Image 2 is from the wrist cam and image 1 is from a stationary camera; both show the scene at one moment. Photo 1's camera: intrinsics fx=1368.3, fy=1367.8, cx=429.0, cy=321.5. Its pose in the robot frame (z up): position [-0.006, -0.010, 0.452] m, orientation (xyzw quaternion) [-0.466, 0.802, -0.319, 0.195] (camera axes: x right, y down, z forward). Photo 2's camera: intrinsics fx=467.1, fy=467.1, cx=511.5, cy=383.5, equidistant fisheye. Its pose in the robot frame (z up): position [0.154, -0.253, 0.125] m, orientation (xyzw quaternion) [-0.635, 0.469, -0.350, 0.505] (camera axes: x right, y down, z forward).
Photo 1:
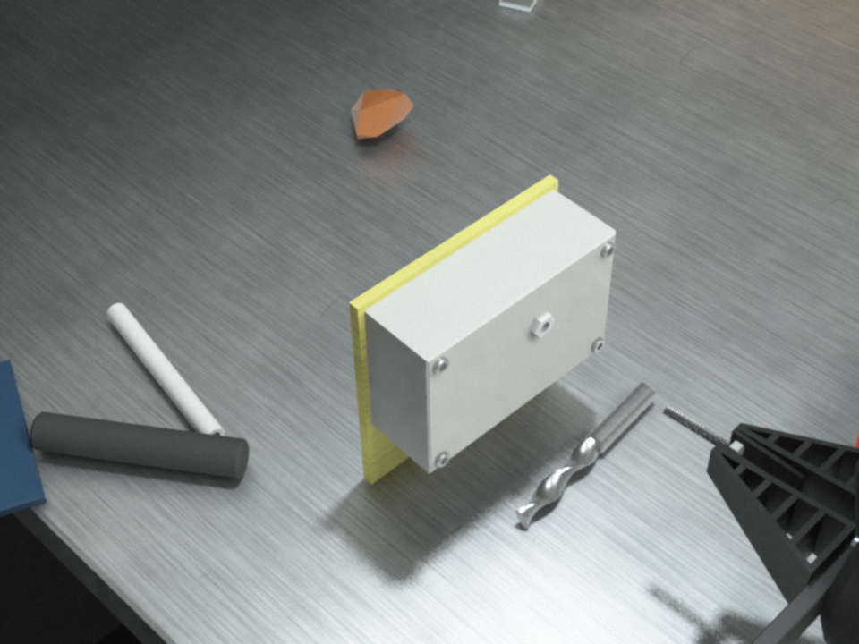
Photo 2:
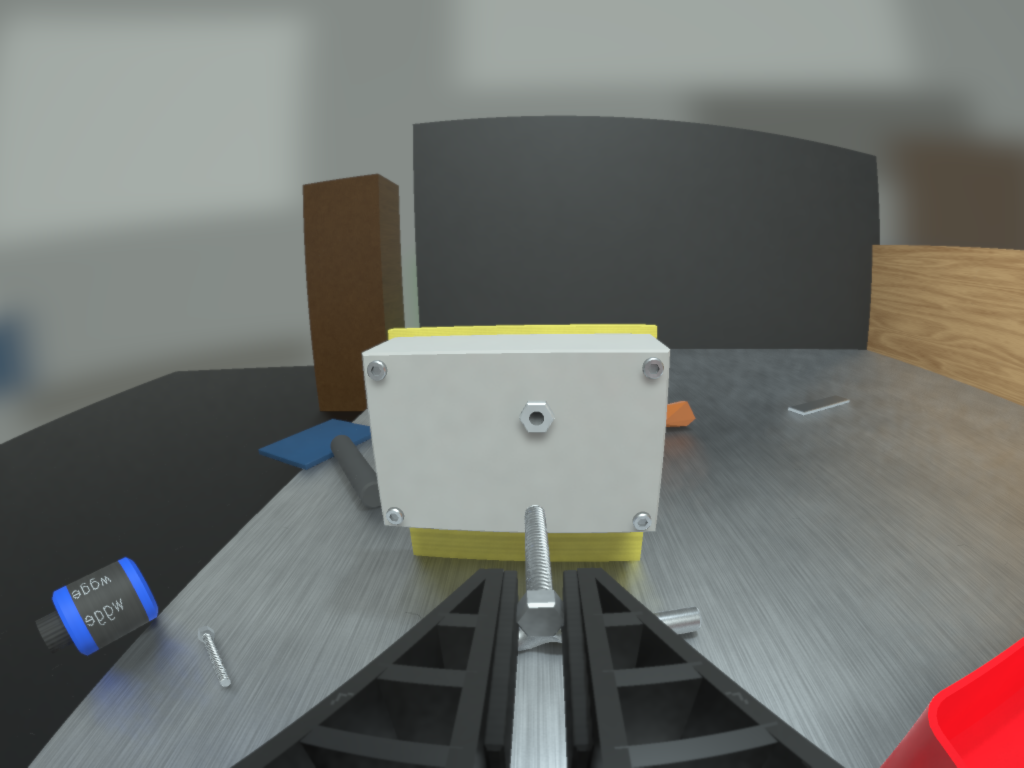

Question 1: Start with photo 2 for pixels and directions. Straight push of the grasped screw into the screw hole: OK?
No. Swing the grasped screw's tail end 4 degrees left and 2 degrees away from the camera, pivoting on its tip. Move the grasped screw 2.2 mm left. Then slide it straight in.
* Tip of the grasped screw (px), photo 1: (665, 408)
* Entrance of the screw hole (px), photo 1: (545, 327)
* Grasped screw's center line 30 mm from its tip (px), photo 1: (736, 452)
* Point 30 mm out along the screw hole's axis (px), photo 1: (604, 370)
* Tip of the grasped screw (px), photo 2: (534, 513)
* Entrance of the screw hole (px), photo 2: (536, 418)
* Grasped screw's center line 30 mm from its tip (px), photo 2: (540, 617)
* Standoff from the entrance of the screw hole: 57.0 mm
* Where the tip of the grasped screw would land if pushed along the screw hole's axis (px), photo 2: (544, 418)
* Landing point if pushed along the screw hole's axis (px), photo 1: (549, 324)
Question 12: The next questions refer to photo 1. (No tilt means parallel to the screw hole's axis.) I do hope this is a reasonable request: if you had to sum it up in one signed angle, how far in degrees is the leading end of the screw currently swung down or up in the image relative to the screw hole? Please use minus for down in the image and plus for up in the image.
-5°
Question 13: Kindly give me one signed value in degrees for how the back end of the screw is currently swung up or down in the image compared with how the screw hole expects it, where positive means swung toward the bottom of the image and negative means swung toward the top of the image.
-5°
